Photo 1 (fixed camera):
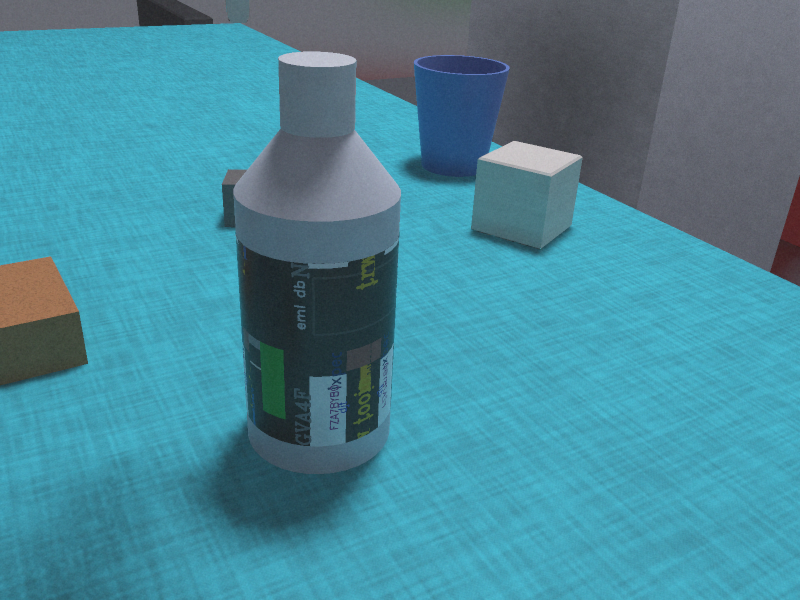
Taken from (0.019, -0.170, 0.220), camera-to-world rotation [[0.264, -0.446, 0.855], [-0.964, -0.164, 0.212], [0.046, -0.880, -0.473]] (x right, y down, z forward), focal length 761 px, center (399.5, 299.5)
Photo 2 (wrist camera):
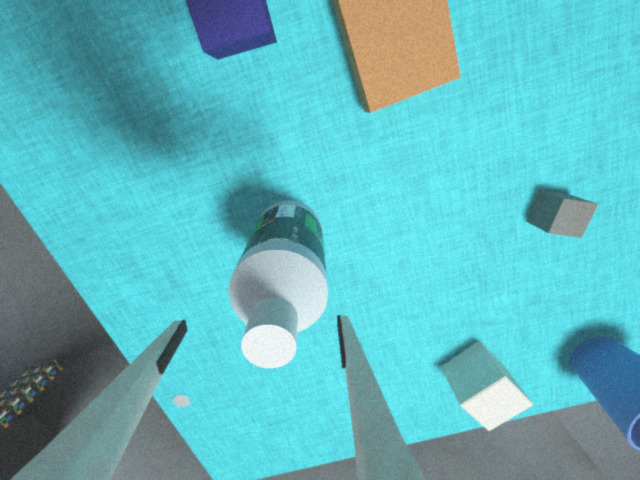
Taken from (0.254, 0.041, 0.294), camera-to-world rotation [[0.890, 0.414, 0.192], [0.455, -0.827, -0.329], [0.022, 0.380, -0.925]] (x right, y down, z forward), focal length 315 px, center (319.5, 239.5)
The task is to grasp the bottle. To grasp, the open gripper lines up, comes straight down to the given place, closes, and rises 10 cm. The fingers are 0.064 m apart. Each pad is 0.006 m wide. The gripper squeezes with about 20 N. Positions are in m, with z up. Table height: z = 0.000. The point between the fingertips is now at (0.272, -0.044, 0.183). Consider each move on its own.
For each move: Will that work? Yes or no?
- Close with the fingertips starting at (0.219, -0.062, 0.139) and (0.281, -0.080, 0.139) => No
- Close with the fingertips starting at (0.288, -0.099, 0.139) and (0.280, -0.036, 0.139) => Yes
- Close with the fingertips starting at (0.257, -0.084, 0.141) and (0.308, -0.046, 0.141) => Yes
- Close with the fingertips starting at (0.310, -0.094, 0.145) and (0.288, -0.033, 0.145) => No
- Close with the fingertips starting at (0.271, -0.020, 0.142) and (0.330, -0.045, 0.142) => No
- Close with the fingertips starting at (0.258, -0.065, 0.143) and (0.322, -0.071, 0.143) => Yes
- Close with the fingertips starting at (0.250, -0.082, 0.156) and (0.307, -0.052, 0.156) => Yes
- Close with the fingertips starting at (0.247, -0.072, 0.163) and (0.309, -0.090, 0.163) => No
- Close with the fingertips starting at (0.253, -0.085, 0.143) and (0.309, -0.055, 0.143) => Yes
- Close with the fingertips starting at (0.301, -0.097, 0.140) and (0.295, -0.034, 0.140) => No
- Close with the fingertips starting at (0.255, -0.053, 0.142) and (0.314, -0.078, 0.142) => Yes
